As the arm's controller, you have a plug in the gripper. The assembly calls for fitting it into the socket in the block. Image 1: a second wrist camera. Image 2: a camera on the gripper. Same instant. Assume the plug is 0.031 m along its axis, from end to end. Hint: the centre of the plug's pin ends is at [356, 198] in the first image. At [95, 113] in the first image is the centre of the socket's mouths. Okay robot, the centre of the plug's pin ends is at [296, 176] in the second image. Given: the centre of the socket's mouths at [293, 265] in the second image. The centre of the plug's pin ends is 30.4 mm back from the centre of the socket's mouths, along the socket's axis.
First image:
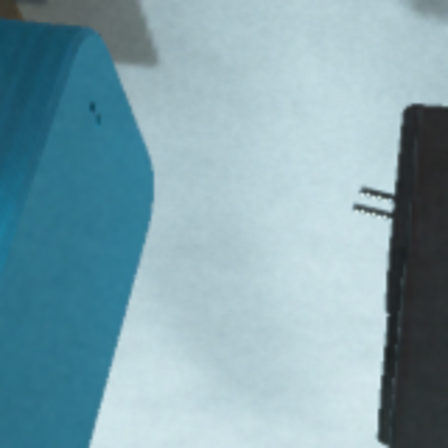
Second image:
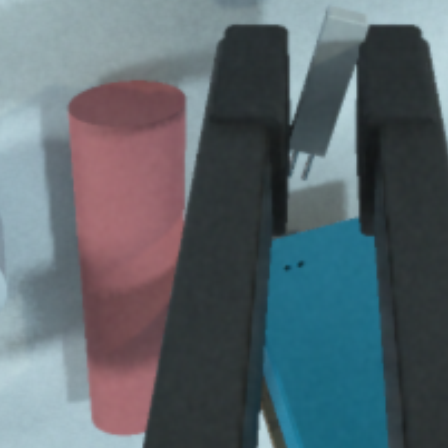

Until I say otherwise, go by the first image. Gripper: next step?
Tilt the plug's tail end 10 degrees up in the image and 16 degrees toward the camera, pivoting on its tip. Roll it 18 degrees counterclockwise, as seen from its tail end. Move the plug 6.7 mm up in the image and 4.4 mm away from the camera. Then slide it straight in.
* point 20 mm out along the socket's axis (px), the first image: [274, 130]
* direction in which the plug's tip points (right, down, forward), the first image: [-0.93, -0.24, -0.28]
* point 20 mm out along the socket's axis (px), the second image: [287, 189]
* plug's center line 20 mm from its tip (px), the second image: [329, 75]
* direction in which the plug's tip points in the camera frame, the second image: [-0.26, 0.82, 0.51]
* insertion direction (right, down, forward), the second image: [0.04, 0.79, 0.61]
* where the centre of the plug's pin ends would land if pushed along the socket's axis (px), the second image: [305, 297]
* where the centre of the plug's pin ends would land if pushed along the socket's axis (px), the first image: [76, 172]
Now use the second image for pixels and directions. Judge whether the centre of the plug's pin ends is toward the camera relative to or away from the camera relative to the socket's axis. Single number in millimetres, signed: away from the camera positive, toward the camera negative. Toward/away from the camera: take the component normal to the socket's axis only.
-7.8
